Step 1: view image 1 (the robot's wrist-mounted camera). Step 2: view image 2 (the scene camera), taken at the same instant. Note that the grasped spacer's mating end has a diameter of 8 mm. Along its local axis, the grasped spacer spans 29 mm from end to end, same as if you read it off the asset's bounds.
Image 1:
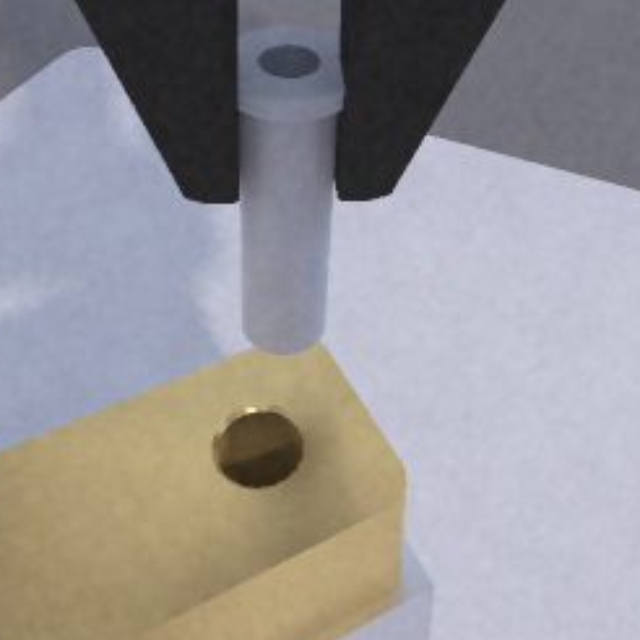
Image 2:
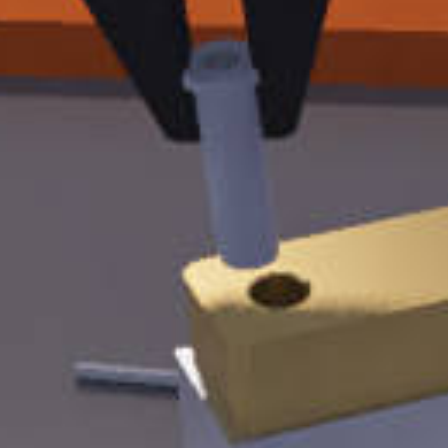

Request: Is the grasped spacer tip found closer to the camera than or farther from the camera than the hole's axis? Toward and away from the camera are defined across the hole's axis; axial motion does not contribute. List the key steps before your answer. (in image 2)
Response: Image 2: lower end at (249, 254), hole at (279, 290)
Image 1: lower end at (283, 321), hole at (259, 445)
Let g be the gap along the axis, d the offset away from image 2's camera, and s the offset to the right in image 2
s ≈ -3.6 mm
In image 2 it looks 4.9 mm out along the axis: 0.84 g + 0.54 d = 4.9
In image 1 it looks 10.5 mm out along the axis: 0.58 g - 0.81 d - 0.04 s = 10.5
Solving: g = 9.6 mm, d = -5.9 mm
Final answer: Closer
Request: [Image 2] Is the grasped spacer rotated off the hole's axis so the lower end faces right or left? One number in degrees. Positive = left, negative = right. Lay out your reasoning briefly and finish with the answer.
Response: Lower end at (249, 254)
20 mm back along its center line: (229, 122)
If it were straight, that would be at (239, 121)
The difference has a component of 9.0 px left
At about 7.79 px/mm, that's 9.0 / 7.79 = 1.2 mm
Its upper end leans asin(1.2 / 20) = 3° that way, so its lower end points right
Final answer: -3
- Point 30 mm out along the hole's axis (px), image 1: (237, 200)
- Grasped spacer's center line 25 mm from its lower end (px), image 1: (288, 102)
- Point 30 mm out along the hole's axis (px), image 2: (264, 95)
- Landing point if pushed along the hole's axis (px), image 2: (254, 315)
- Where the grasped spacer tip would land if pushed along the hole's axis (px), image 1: (288, 388)
